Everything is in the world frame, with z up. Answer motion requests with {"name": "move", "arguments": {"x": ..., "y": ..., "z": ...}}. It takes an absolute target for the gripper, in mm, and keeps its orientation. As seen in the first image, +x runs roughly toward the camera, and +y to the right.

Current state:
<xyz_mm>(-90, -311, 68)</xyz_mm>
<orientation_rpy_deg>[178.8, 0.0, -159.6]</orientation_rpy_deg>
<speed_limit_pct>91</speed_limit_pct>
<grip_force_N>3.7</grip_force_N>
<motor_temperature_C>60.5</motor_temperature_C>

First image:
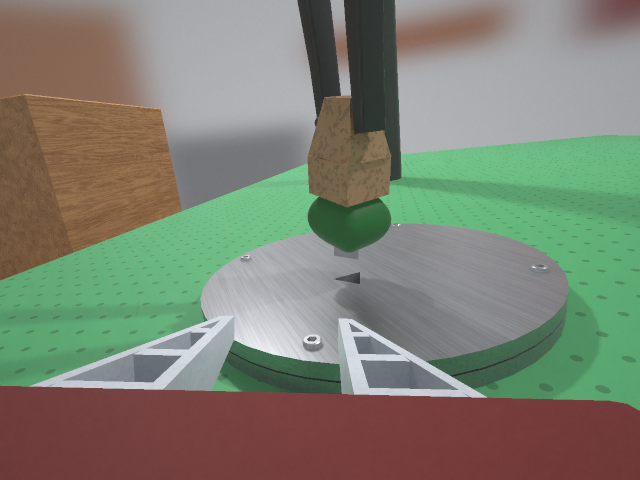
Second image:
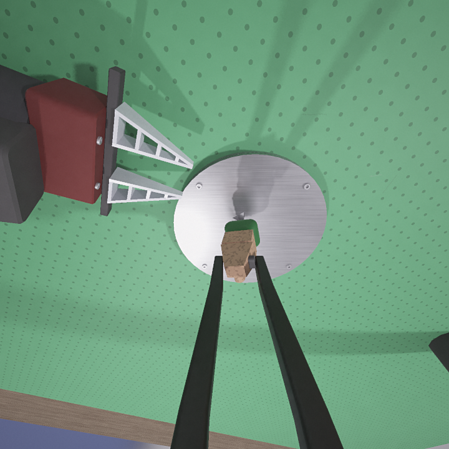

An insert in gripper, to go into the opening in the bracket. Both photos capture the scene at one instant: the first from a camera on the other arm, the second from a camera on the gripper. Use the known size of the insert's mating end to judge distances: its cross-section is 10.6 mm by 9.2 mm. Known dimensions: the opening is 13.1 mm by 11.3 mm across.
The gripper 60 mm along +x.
{"name": "move", "arguments": {"x": -30, "y": -311, "z": 68}}
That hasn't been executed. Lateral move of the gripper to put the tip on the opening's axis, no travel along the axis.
{"name": "move", "arguments": {"x": -87, "y": -311, "z": 68}}
